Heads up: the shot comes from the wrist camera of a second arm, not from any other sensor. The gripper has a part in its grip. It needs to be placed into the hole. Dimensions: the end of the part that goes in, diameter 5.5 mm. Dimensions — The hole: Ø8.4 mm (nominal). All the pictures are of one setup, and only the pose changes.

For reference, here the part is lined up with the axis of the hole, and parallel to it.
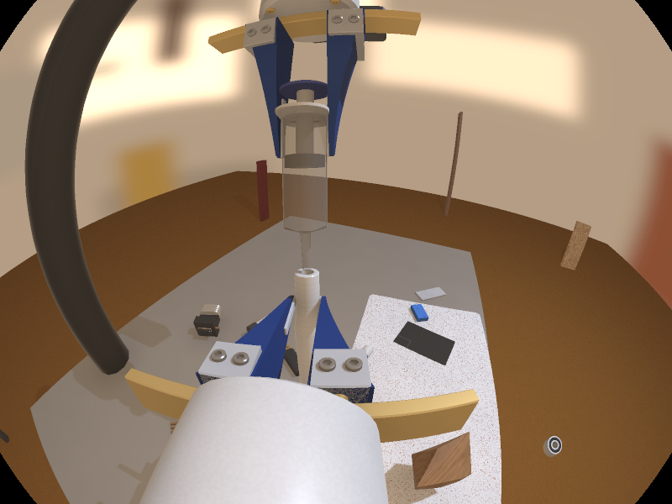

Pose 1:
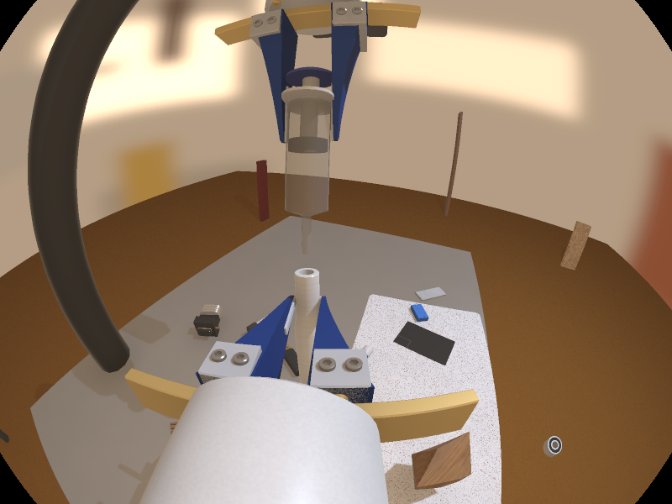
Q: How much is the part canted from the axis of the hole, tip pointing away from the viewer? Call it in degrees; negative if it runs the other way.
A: 0
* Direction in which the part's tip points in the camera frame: [-0.03, 0.96, 0.28]

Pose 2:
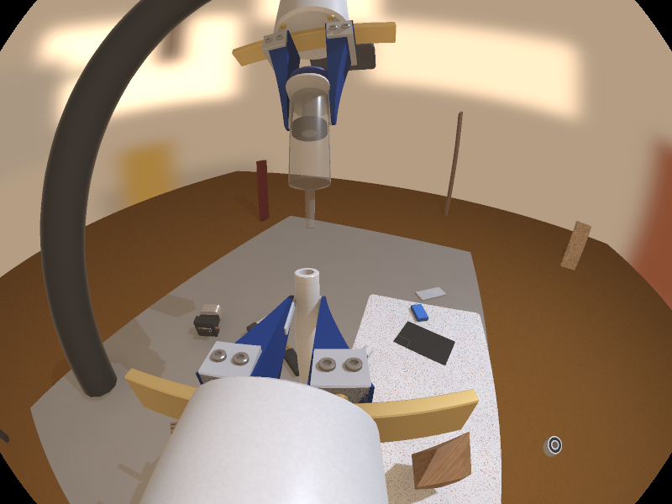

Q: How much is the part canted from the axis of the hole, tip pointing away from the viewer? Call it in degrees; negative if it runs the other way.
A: -17
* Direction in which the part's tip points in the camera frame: [0.03, 1.00, -0.02]

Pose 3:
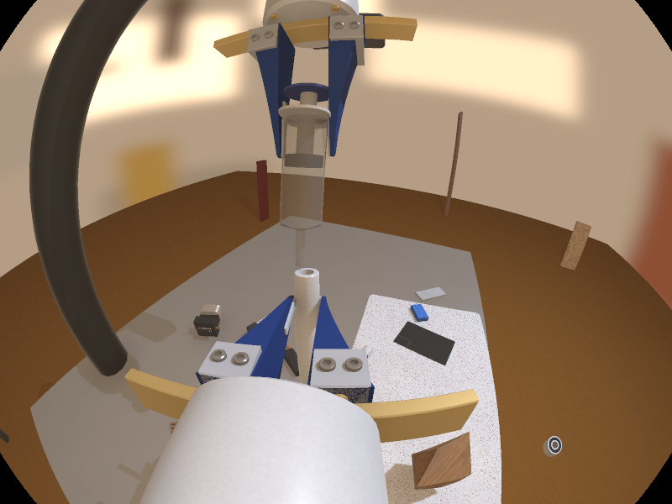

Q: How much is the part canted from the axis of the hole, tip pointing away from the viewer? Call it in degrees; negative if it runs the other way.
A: 1
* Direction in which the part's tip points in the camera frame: [-0.07, 0.96, 0.28]

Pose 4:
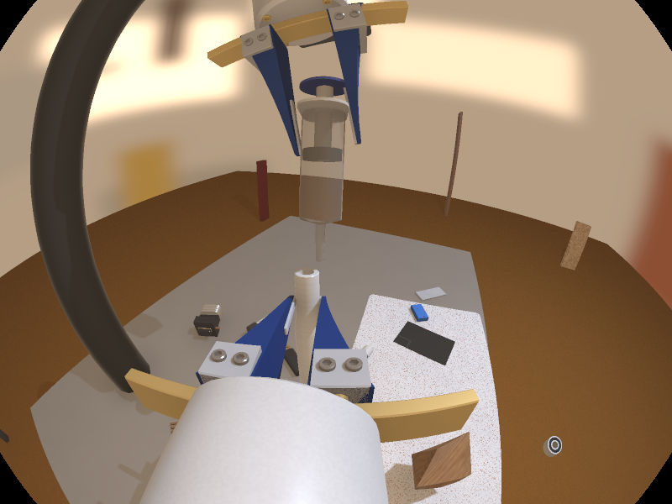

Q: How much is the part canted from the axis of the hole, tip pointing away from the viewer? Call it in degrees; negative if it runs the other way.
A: 0
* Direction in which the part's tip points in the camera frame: [-0.03, 0.96, 0.29]

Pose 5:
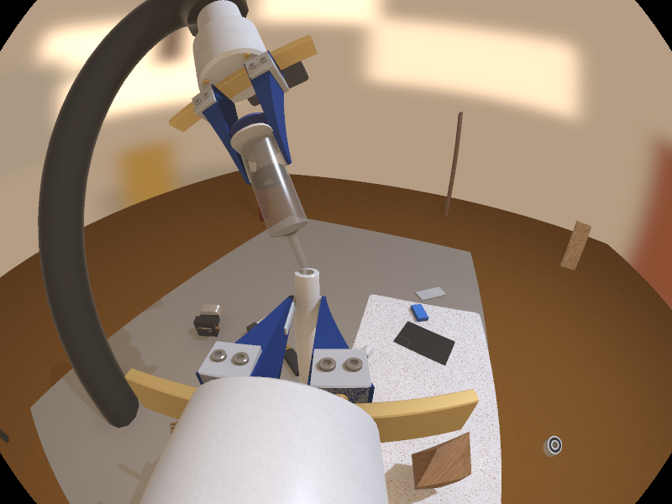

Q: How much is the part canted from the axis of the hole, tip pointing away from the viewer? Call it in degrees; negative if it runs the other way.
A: -20
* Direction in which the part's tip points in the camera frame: [0.38, 0.92, -0.01]

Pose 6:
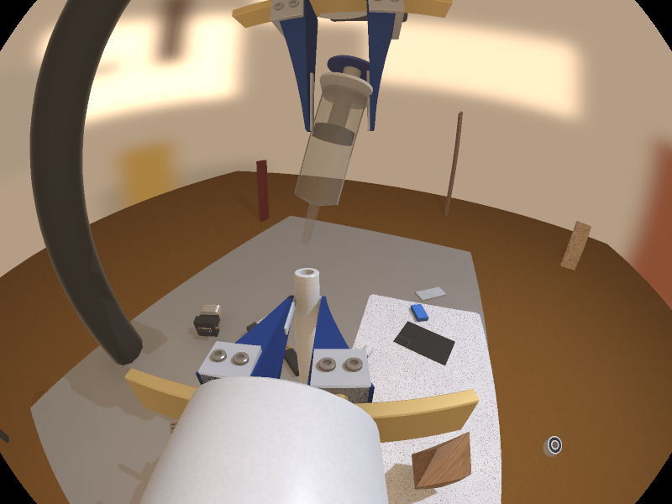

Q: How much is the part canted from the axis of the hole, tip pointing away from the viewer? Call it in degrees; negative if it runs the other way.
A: 2
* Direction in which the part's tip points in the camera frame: [-0.26, 0.92, 0.28]

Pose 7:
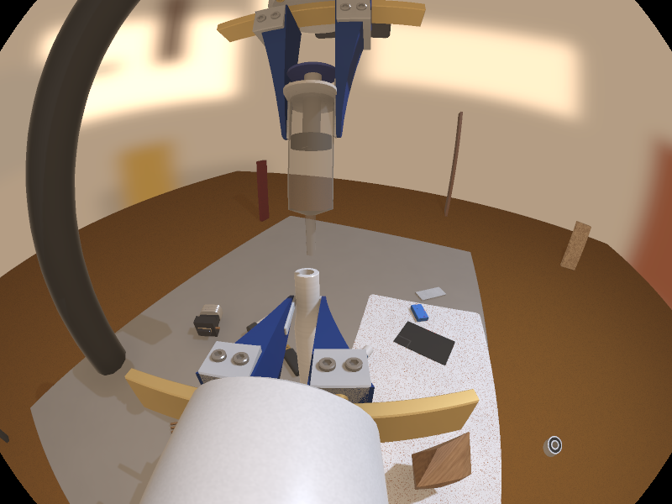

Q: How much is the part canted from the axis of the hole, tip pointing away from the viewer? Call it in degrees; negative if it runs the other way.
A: -2
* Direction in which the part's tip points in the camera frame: [-0.01, 0.97, 0.25]
